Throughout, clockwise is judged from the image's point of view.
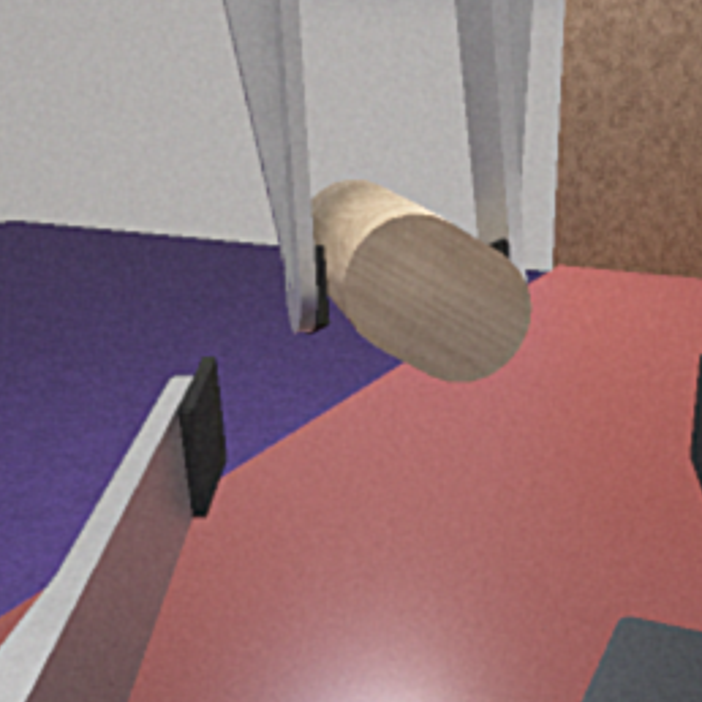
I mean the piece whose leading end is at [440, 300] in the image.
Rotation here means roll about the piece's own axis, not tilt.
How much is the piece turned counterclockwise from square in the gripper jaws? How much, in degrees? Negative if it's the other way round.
-32
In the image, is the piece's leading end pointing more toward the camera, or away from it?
toward
